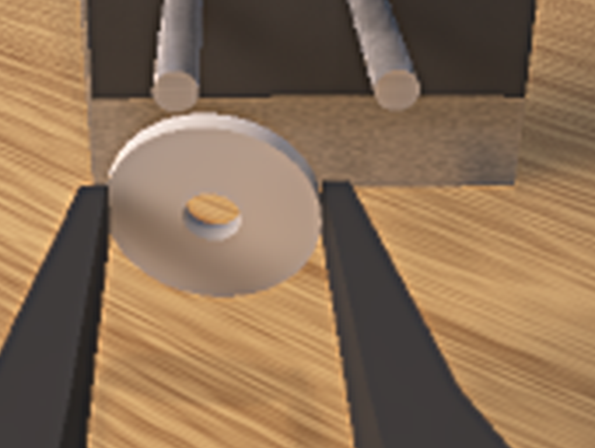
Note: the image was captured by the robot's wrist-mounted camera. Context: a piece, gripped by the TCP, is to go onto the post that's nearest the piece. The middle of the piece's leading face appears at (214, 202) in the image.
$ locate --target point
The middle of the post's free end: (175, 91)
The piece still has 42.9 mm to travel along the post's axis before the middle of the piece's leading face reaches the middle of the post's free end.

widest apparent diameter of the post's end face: 46 px
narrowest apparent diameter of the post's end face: 41 px
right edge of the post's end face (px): (198, 92)
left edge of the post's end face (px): (152, 91)
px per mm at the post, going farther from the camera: 4.5
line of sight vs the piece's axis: 40°
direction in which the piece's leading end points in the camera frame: [0.08, -0.64, 0.76]
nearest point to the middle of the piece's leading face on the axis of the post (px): (166, 200)
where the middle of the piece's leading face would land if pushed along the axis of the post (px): (215, 93)
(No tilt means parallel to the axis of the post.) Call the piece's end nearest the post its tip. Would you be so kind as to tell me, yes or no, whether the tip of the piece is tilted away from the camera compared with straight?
No
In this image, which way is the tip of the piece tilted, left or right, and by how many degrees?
Right, 6 degrees
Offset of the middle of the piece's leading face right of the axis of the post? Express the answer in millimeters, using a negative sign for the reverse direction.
8
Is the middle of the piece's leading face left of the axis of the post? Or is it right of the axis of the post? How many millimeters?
right, 8 mm
